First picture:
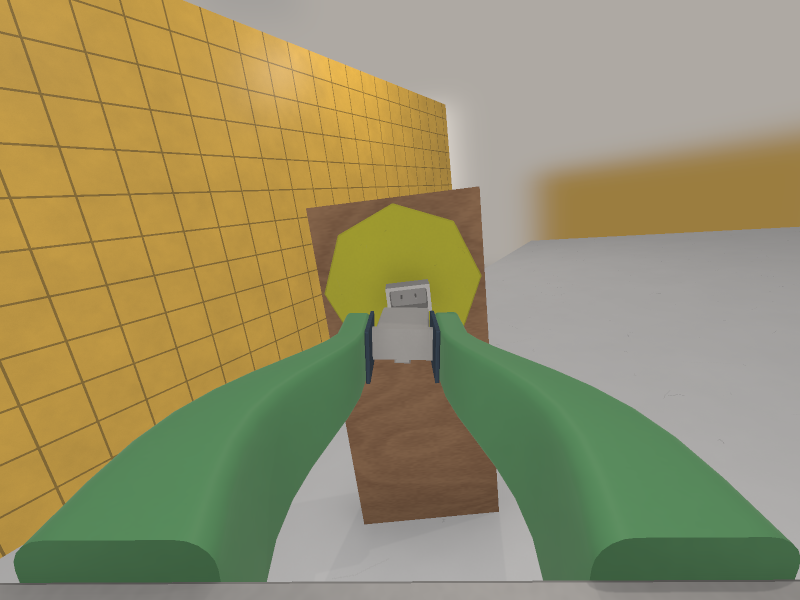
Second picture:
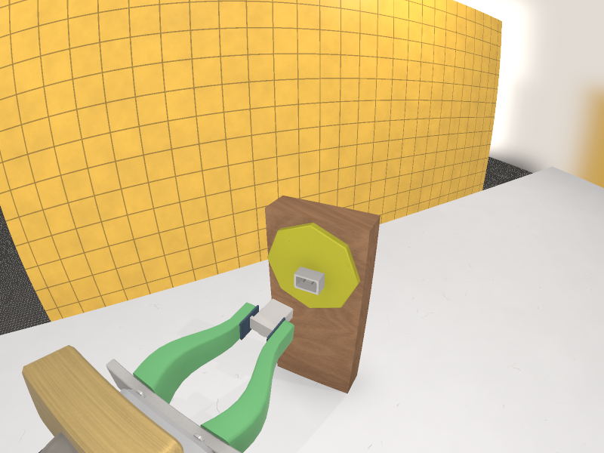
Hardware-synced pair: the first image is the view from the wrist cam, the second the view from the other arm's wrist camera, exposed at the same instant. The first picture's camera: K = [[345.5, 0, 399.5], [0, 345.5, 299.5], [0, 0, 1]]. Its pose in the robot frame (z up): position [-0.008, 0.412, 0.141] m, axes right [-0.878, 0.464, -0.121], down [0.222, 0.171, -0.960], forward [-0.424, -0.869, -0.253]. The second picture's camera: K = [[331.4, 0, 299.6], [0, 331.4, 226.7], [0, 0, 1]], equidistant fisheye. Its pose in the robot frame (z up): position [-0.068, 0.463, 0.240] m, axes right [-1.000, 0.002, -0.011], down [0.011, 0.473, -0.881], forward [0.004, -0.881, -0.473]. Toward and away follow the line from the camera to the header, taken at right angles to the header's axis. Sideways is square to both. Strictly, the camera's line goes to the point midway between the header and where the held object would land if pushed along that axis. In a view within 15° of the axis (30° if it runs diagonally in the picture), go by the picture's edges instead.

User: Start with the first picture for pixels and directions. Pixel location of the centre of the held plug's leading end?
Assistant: (405, 319)

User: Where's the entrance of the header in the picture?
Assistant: (408, 300)

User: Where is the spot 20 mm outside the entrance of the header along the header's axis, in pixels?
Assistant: (410, 314)

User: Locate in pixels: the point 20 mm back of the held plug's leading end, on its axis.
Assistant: (402, 342)

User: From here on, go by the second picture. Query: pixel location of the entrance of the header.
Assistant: (306, 284)

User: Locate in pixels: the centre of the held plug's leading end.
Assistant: (282, 308)

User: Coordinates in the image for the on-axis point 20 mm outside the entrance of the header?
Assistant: (291, 302)

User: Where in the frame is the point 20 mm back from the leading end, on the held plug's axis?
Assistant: (262, 328)

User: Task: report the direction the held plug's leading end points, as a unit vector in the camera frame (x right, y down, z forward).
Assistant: [0.52, -0.41, 0.75]

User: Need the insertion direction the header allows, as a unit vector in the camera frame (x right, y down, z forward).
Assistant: [0.47, -0.42, 0.78]

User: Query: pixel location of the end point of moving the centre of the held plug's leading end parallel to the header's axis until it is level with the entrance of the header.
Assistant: (304, 282)

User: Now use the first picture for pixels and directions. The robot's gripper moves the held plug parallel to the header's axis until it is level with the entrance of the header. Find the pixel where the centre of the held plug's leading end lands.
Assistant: (404, 298)

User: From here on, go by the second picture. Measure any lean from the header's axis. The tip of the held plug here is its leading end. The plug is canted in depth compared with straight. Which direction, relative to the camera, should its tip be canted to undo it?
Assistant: Away from the camera

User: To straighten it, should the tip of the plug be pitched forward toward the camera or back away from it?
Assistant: The tip should be pitched back away from the camera.

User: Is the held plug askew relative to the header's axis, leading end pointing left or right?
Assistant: Right

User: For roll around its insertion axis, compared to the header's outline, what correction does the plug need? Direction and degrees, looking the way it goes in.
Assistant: Counterclockwise 6°

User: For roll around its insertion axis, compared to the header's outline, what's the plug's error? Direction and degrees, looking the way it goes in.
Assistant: Clockwise 6°

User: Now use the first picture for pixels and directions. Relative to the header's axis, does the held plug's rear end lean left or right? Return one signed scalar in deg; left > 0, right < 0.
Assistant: 3

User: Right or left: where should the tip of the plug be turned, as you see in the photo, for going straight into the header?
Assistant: left

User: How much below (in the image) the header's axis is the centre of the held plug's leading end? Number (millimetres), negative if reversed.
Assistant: -0.7
